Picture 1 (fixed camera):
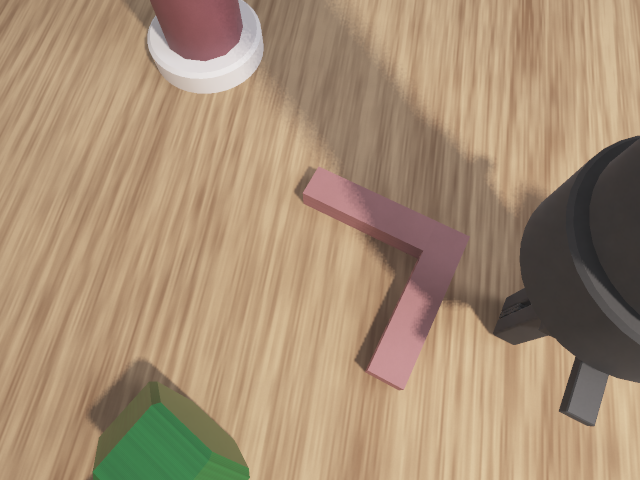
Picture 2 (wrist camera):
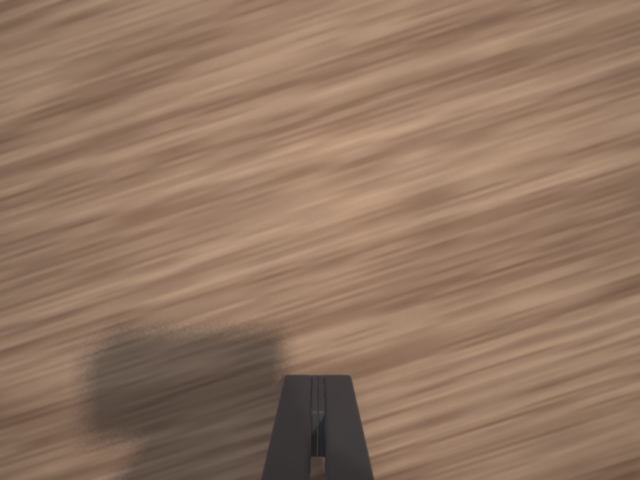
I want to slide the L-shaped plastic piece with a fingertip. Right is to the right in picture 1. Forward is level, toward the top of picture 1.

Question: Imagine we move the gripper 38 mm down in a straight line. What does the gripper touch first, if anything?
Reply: The table
